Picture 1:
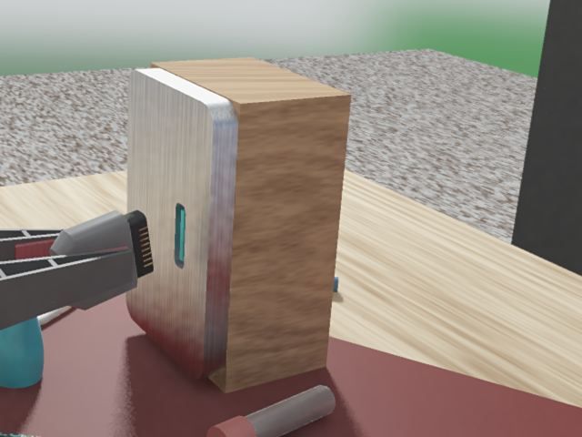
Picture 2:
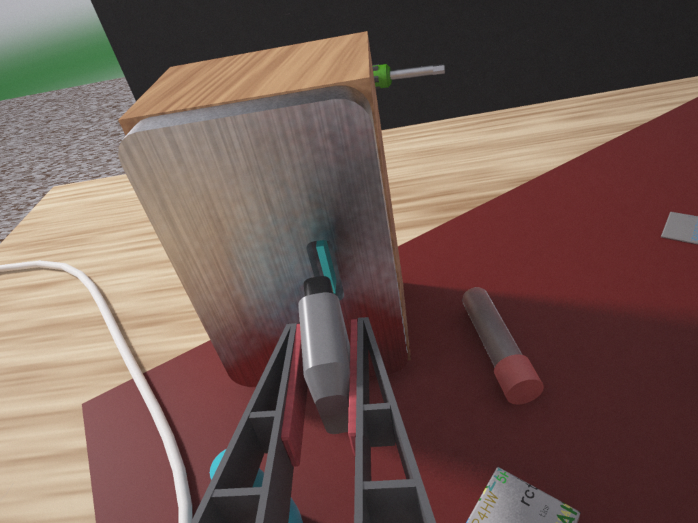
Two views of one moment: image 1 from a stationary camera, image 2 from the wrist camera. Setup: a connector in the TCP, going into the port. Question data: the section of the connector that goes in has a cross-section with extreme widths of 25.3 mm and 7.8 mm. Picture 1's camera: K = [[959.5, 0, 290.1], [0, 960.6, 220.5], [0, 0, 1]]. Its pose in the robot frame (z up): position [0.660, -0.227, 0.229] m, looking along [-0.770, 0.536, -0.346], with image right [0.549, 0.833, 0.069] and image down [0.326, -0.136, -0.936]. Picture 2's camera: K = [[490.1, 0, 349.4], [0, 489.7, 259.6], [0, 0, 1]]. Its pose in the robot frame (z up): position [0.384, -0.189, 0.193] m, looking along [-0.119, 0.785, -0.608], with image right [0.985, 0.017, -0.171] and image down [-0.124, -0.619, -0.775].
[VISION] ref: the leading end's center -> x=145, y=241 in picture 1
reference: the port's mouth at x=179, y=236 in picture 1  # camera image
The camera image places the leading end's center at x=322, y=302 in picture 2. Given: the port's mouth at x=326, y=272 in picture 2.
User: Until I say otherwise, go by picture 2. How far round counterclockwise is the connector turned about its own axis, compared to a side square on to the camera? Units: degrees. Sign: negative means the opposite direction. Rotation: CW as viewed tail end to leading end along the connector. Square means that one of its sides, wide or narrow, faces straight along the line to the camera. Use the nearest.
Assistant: +6

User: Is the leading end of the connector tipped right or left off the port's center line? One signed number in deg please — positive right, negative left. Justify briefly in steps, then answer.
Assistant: Leading end at x=322, y=302
30 mm back along its center line: x=333, y=393
If it were straight, that would be at x=315, y=384
The difference has a component of 19.0 px right
At about 3.9 px/mm, that's 19.0 / 3.9 = 4.9 mm
Its tail end leans asin(4.9 / 30) = 9° that way, so its leading end points left
Answer: -9

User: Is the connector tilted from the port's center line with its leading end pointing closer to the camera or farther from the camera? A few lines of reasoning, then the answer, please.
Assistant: If it were straight, the connector would be seen about 43° from end-on
It's seen about 52° from end-on
Its tail end leans 52 - 43 = 9° farther from the camera, so its leading end points closer to the camera
Answer: Closer

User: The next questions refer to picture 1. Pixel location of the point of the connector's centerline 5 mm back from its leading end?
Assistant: x=133, y=245

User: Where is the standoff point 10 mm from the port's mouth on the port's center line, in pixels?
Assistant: x=156, y=239

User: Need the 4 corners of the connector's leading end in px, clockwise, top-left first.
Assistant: x=135, y=207, x=146, y=214, x=154, y=273, x=143, y=266

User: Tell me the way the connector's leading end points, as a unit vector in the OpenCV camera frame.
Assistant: [0.76, -0.34, 0.55]

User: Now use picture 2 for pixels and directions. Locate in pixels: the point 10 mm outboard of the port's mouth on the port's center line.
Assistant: x=324, y=293

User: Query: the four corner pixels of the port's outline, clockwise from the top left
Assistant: x=304, y=242, x=330, y=239, x=345, y=300, x=321, y=302

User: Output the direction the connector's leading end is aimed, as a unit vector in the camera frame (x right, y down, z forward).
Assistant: [-0.13, -0.73, 0.67]

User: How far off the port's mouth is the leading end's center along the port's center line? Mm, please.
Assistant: 14.4 mm

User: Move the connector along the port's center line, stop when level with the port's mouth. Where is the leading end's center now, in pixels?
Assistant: x=325, y=272

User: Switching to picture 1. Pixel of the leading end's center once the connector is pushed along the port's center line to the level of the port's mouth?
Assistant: x=179, y=235

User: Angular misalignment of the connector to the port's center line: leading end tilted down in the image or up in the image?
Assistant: Up
